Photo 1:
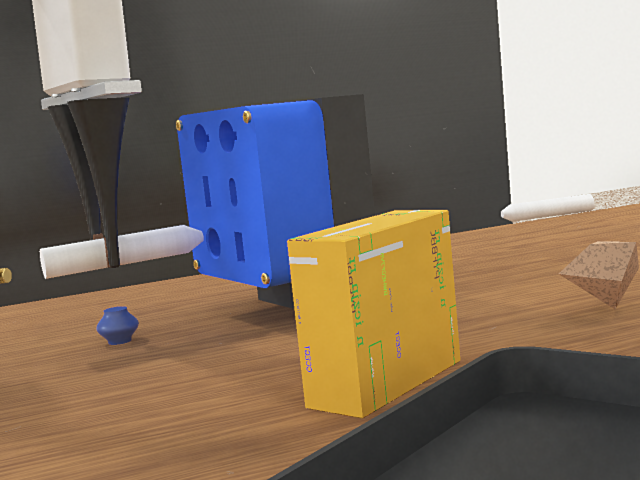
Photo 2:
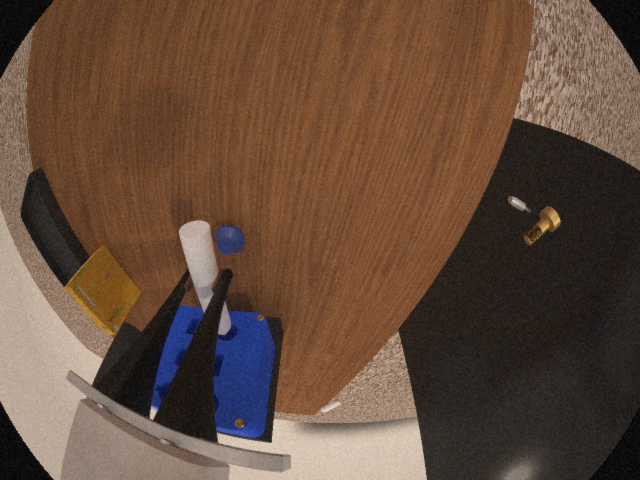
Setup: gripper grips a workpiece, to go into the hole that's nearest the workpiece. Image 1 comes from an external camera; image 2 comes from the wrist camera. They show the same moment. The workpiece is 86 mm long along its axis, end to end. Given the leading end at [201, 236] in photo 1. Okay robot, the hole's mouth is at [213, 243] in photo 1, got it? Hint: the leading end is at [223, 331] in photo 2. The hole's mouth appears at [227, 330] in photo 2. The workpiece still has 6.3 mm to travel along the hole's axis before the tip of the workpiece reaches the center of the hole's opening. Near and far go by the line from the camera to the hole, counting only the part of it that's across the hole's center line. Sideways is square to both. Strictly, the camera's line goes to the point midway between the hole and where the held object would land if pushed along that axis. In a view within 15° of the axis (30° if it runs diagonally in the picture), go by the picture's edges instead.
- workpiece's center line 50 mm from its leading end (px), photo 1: [112, 251]
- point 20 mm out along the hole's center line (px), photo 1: [180, 249]
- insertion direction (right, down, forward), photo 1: [0.83, -0.16, 0.53]
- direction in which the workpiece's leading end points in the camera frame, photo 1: [0.89, -0.17, 0.42]
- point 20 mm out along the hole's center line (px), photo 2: [218, 315]
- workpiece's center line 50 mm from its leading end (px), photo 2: [207, 283]
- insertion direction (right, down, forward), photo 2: [0.01, 0.83, 0.56]
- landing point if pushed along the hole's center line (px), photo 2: [225, 336]
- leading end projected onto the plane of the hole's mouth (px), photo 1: [212, 234]
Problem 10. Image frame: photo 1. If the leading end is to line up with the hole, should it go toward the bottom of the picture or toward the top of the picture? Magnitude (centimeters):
down, 0.50 cm
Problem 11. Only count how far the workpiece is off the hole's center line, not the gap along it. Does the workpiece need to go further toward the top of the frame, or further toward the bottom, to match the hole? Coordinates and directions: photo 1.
Further toward the bottom
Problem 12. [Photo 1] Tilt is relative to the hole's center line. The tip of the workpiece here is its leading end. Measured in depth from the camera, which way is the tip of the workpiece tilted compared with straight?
Toward the camera
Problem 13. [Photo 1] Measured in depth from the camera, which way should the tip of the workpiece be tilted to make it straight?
Away from the camera
